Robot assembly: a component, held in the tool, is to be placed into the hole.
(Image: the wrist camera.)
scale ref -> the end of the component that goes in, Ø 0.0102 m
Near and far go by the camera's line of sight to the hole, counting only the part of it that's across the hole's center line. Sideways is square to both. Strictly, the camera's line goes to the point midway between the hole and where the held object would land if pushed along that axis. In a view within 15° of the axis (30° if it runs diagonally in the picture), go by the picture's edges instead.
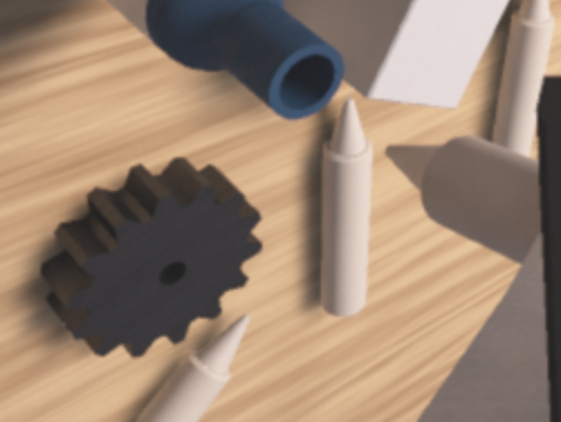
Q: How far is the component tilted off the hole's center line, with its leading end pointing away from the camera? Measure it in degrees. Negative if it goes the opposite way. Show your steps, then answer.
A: If it were straight, the component would be seen about 52° from end-on
It's seen about 39° from end-on
Its rear end leans 52 - 39 = 13° toward the camera, so its leading end points away from the camera
Answer: 13
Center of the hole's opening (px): (307, 82)
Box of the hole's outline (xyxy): [279, 54, 334, 110]
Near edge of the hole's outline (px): (290, 67)
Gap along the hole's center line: 23.0 mm
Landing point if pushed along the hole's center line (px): (307, 82)
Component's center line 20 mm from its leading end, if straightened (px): (472, 218)
